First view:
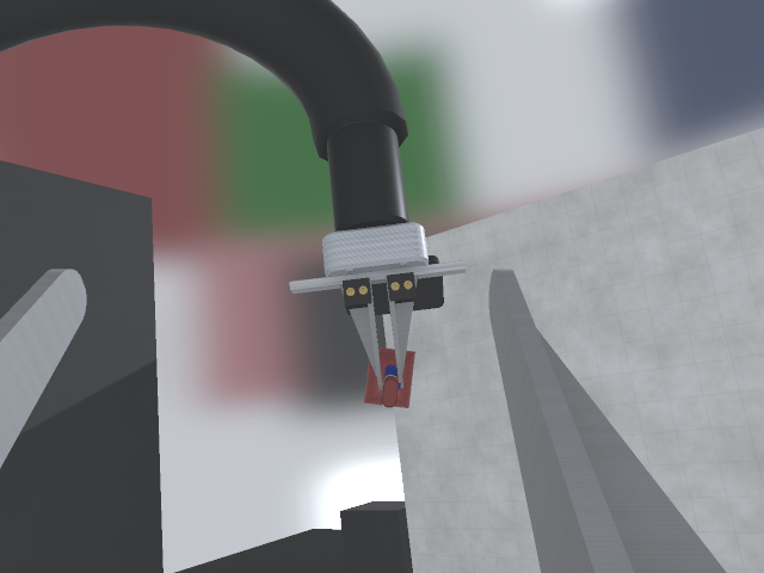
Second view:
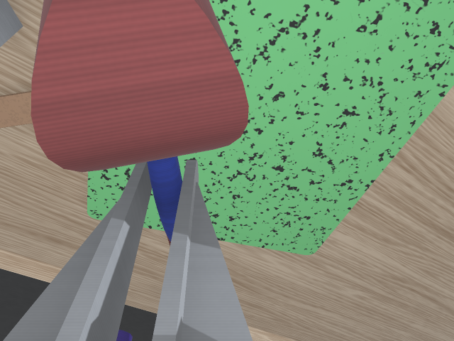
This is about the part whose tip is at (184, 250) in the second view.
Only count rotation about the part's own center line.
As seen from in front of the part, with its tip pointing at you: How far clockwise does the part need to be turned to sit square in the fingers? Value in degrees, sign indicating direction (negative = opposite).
-13.5

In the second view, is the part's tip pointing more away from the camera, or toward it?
away

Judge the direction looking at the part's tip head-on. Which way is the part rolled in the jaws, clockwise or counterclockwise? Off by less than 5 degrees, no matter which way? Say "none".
clockwise

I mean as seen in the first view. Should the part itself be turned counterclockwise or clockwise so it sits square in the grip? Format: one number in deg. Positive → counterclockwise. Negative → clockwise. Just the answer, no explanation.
13.5

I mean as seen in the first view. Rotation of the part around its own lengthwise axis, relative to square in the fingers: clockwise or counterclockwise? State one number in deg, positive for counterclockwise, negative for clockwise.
-13.5
